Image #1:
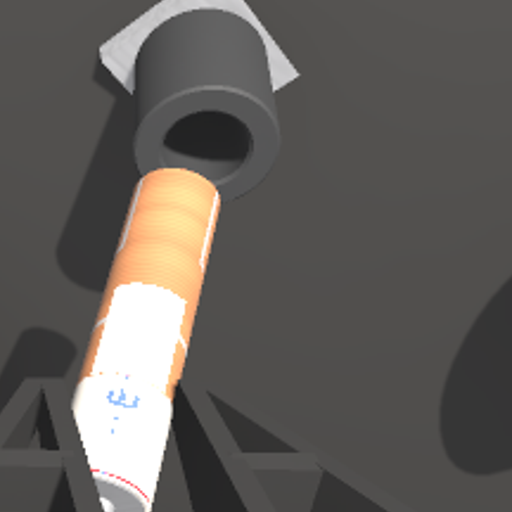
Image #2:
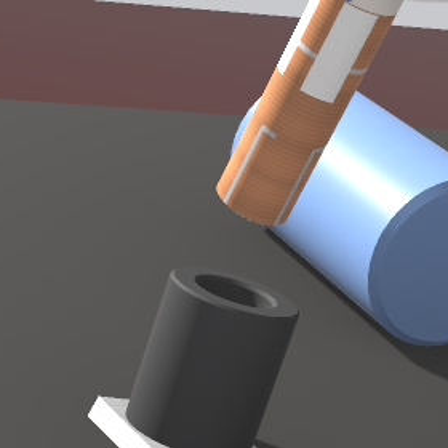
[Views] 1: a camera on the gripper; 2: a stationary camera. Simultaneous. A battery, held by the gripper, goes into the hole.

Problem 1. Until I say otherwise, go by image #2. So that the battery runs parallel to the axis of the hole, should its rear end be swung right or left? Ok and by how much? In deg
8° left
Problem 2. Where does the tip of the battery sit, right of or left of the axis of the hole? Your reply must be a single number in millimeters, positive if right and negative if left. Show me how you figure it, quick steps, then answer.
Leading end at (250, 204), hole at (235, 291)
Gap along the axis ≈ 12.8 mm
Pushed straight in, it lands at (220, 293)
Its miss has a component of 13.4 px left
Scale that way ≈ 7.24 px/mm
Offset = 13.4 / 7.24 = 1.9 mm
Final answer: -1.9
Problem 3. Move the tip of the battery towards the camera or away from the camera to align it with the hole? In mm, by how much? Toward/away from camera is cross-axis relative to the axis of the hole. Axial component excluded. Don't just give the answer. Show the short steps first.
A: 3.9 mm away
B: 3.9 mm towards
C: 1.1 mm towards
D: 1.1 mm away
Image #2: leading end at (250, 204), hole at (235, 291)
Image #1: leading end at (176, 197), hole at (205, 150)
Let g be the gap along the axis, d the offset away from image #2's camera, and s the offset to the right in image #2
s ≈ -1.8 mm
In image #2 it looks 11.5 mm out along the axis: 0.97 g + 0.25 d = 11.5
In image #1 it looks -3.8 mm across the axis (right is positive): 1.0 d - 0.06 s = -3.8
Solving: g = 12.9 mm, d = -3.9 mm
Final answer: A
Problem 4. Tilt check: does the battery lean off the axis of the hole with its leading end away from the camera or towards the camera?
away
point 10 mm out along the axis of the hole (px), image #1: (208, 194)
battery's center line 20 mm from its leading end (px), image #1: (144, 321)
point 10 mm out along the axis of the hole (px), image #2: (258, 223)
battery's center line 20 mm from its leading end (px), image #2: (318, 74)
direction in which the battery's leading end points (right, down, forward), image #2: [-0.36, 0.72, 0.60]
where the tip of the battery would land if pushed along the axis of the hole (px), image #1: (174, 140)
